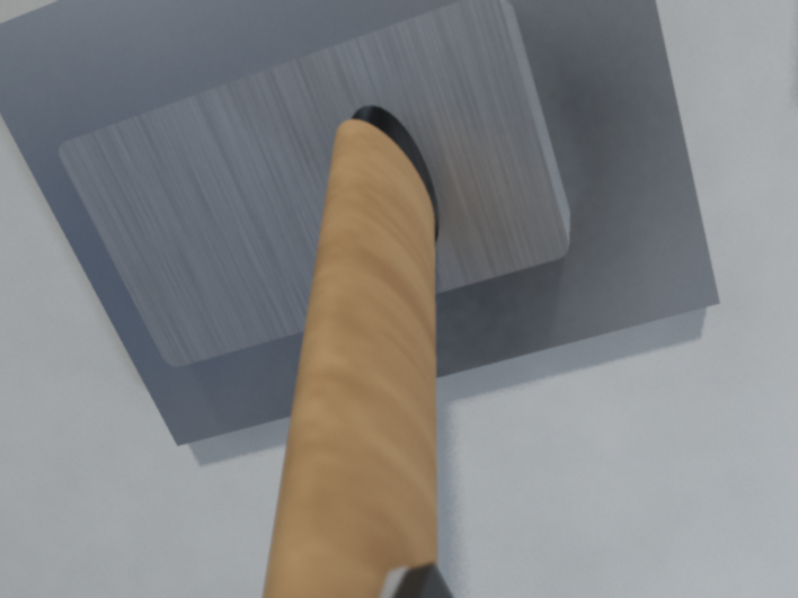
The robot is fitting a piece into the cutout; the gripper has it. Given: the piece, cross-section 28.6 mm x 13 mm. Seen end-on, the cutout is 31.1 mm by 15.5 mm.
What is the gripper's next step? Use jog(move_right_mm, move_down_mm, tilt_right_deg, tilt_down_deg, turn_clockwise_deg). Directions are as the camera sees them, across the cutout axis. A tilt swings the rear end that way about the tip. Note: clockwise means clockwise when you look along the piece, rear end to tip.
jog(-1.1, 1.6, -8, -22, 6)

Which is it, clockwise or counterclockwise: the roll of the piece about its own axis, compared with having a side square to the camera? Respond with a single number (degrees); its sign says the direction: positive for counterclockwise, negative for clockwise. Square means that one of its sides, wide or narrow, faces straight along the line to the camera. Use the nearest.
32
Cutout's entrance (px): (393, 187)
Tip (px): (386, 187)
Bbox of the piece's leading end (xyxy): [334, 119, 434, 247]
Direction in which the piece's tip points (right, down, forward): [-0.07, -0.73, 0.68]
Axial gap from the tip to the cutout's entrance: 10 mm
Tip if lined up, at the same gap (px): (381, 196)
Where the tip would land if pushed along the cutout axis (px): (398, 178)
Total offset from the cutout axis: 2 mm
